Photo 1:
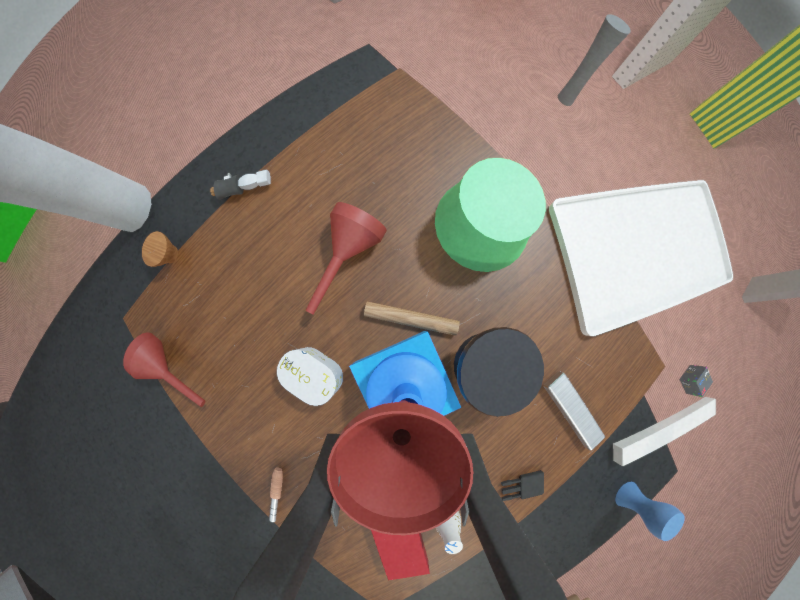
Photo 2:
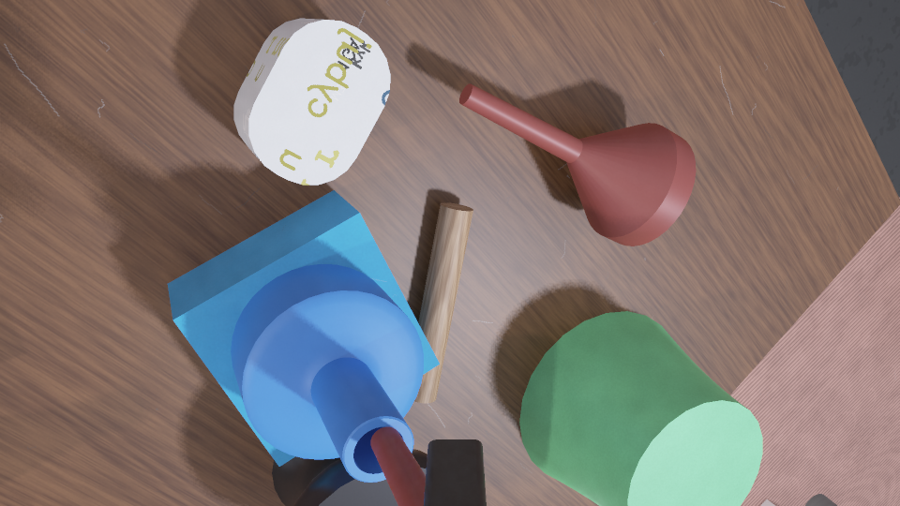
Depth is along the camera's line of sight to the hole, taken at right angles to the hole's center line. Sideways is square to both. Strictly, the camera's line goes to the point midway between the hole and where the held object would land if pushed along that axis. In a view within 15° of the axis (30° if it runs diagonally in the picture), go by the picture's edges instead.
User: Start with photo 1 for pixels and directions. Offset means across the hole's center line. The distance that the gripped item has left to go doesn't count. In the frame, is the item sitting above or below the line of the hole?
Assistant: Above

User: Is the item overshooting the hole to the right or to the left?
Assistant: left

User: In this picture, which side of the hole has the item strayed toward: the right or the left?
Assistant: It has strayed toward the left.

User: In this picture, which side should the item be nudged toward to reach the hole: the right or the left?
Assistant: It should be nudged toward the right.

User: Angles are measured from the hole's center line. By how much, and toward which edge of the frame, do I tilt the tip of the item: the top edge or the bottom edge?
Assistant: 2.1° toward the bottom edge

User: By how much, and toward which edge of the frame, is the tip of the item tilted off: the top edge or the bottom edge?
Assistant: 2.1° toward the top edge
